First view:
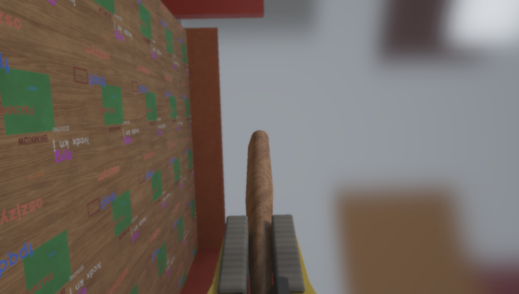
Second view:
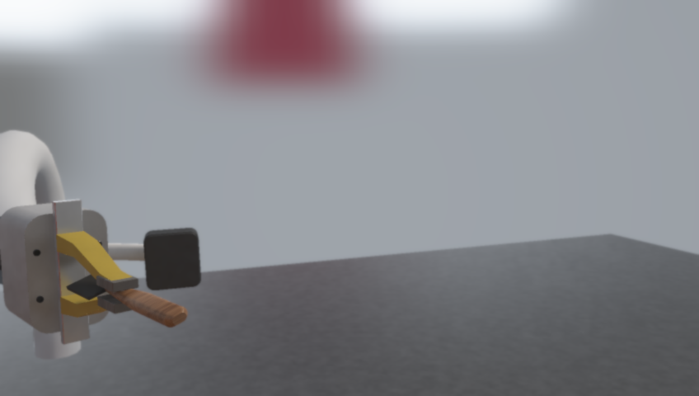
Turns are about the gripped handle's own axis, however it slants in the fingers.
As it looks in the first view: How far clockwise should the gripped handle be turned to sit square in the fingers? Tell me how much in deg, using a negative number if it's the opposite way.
-18
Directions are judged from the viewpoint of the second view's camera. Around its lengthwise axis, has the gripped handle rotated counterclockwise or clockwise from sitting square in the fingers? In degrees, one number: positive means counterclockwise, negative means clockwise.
18
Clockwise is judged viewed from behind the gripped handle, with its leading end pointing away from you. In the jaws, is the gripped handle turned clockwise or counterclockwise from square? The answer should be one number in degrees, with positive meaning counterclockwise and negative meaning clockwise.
-18
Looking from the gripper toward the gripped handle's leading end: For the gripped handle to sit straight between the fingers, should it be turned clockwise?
no
